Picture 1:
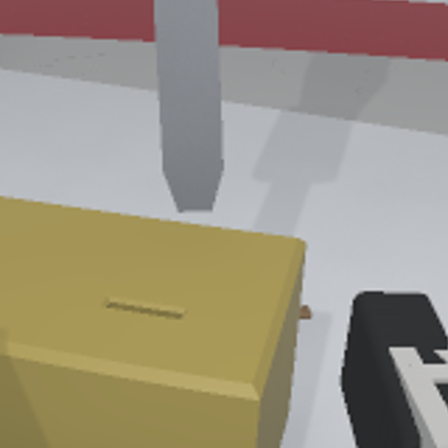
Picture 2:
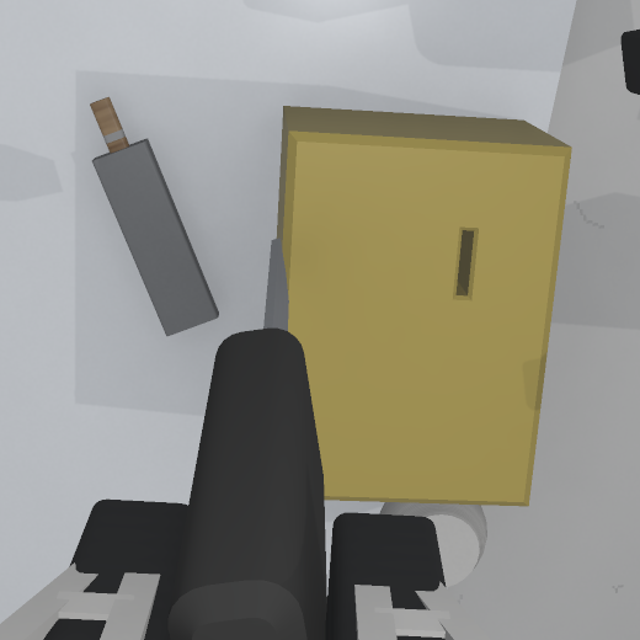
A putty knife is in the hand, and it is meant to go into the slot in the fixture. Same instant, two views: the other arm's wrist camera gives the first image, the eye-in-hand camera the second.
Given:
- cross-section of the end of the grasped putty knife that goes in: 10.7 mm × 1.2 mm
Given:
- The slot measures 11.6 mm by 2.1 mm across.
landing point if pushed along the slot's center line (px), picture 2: (281, 253)
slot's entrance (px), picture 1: (144, 307)
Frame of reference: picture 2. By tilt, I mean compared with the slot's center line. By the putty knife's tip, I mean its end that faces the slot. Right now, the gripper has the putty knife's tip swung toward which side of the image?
Right
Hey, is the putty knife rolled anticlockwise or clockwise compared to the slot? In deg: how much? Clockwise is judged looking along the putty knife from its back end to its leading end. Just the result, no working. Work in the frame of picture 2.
12 deg anticlockwise
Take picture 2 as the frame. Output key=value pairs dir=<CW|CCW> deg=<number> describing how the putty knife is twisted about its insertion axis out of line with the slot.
dir=CCW deg=12
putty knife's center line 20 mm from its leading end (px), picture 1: (190, 104)
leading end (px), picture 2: (281, 255)
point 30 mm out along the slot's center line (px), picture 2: (499, 311)
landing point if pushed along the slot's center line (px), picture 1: (194, 219)
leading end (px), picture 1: (195, 211)
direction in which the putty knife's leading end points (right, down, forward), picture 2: [-0.03, -0.37, 0.93]
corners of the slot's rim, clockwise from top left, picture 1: (110, 298), (182, 309), (179, 316), (106, 304)
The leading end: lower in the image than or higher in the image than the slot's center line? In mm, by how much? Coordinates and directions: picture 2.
2.5 mm higher
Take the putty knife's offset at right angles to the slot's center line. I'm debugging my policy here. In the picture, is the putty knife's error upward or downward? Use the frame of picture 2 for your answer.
Upward
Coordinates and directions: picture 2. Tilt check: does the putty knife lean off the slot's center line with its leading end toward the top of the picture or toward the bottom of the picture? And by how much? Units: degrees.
5 deg up
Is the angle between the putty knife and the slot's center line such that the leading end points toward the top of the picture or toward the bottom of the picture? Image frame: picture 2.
up
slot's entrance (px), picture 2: (465, 264)
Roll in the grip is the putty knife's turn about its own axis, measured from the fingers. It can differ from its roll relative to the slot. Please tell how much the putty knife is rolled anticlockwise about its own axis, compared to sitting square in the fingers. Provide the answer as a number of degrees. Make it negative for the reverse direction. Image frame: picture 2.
12
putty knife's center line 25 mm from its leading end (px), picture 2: (278, 307)
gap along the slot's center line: 1.7 mm
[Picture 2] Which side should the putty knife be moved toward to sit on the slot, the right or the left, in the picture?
right
